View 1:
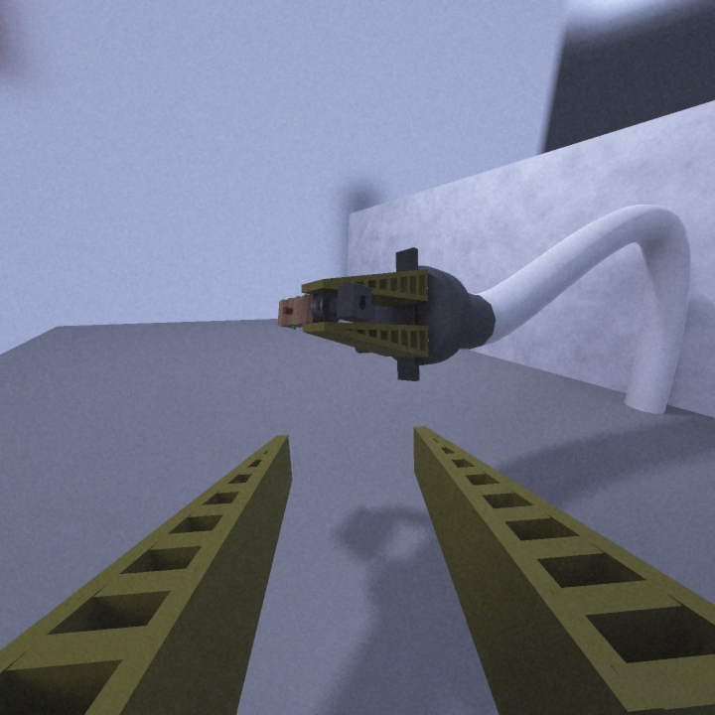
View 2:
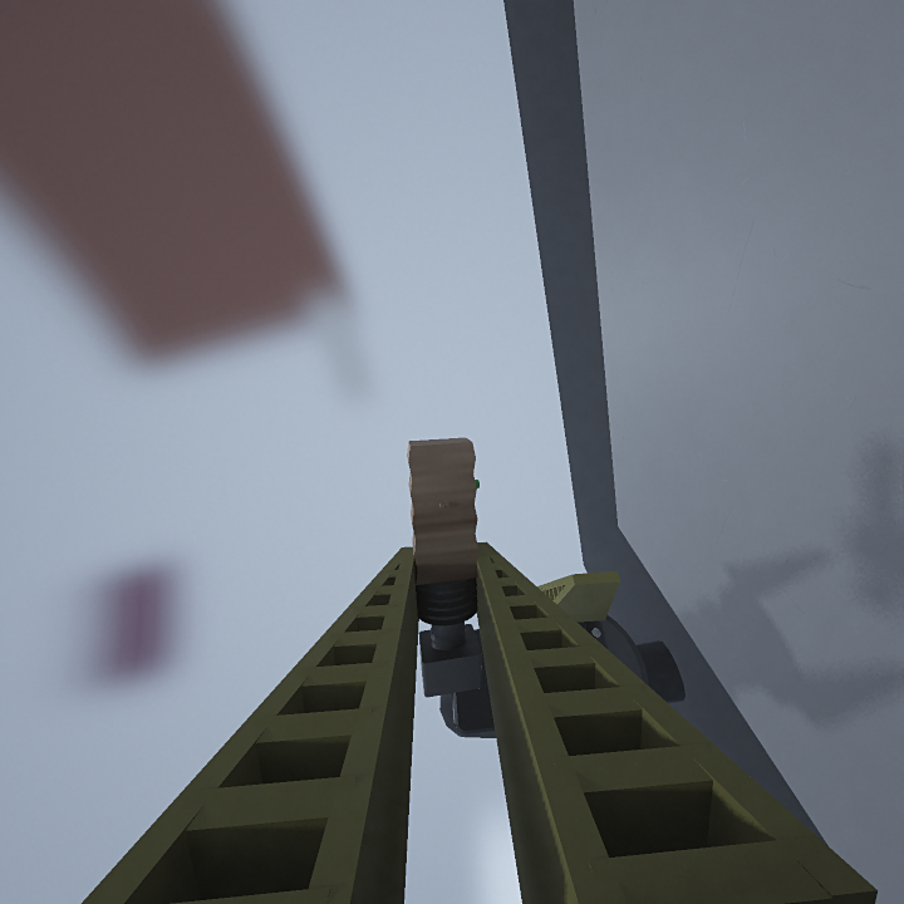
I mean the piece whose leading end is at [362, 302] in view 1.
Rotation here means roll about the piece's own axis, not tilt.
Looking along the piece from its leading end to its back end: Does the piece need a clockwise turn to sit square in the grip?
No

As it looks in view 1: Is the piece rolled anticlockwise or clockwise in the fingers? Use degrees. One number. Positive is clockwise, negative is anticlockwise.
7

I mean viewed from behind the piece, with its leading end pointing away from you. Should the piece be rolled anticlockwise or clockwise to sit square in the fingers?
Clockwise

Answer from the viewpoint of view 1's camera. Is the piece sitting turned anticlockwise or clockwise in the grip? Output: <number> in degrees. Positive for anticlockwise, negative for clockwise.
-7
